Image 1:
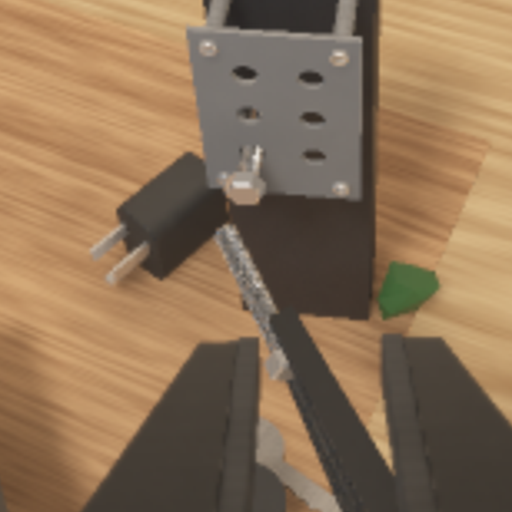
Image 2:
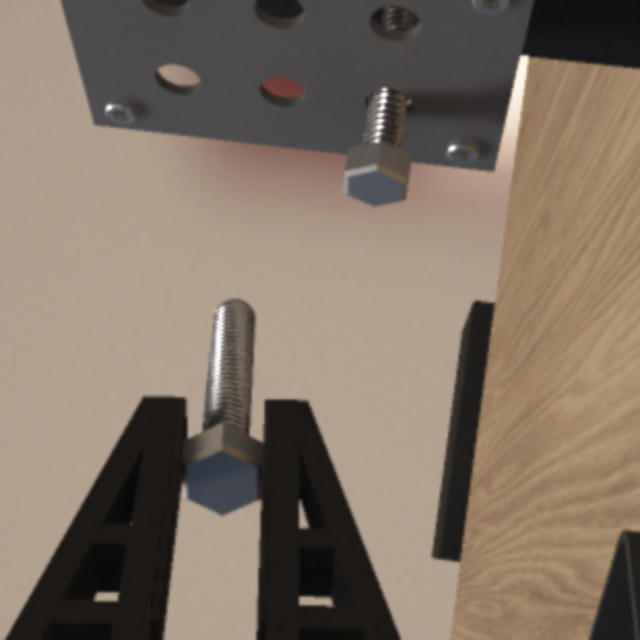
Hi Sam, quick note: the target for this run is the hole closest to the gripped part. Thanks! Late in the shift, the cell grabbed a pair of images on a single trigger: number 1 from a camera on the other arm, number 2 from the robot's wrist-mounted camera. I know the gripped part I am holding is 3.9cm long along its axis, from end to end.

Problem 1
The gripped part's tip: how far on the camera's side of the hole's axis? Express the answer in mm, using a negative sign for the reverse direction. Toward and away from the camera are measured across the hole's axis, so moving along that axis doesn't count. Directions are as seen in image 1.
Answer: 1

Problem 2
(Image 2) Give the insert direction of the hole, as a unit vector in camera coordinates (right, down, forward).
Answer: [0.15, -0.93, 0.33]

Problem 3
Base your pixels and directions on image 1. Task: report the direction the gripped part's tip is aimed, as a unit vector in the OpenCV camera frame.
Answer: [-0.45, -0.71, 0.55]

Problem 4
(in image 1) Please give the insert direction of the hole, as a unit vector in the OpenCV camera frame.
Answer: [0.12, -0.69, 0.71]

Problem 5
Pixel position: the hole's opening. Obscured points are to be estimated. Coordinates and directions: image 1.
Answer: (248, 115)

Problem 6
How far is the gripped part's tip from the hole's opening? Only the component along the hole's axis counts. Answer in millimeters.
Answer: 39 mm

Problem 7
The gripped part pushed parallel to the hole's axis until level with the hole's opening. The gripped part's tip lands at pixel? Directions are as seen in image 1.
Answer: (250, 114)

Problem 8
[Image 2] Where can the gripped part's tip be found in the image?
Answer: (234, 315)

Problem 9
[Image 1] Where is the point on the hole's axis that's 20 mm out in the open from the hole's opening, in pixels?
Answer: (236, 173)

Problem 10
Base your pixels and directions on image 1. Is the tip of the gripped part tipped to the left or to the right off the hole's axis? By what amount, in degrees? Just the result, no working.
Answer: 34 degrees left

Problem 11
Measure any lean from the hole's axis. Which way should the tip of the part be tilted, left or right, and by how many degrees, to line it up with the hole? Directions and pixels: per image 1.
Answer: Right, 34 degrees

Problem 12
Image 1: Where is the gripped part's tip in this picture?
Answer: (224, 231)

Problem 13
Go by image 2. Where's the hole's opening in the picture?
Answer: (282, 92)

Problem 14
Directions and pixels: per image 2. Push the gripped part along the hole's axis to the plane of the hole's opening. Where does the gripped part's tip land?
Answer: (277, 89)

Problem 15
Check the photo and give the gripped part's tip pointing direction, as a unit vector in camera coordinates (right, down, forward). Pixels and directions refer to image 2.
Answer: [0.01, -0.61, 0.79]

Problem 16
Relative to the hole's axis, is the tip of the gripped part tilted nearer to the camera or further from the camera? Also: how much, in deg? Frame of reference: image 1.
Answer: 2 degrees nearer

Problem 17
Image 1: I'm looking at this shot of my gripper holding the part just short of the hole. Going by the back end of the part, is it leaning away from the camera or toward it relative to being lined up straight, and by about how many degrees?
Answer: Away from the camera, 2°

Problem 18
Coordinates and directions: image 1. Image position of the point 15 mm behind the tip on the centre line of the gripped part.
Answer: (249, 282)

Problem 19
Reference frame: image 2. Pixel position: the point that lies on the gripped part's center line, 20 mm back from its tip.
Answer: (228, 392)

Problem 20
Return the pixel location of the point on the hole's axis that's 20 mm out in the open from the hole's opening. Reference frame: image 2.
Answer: (261, 204)
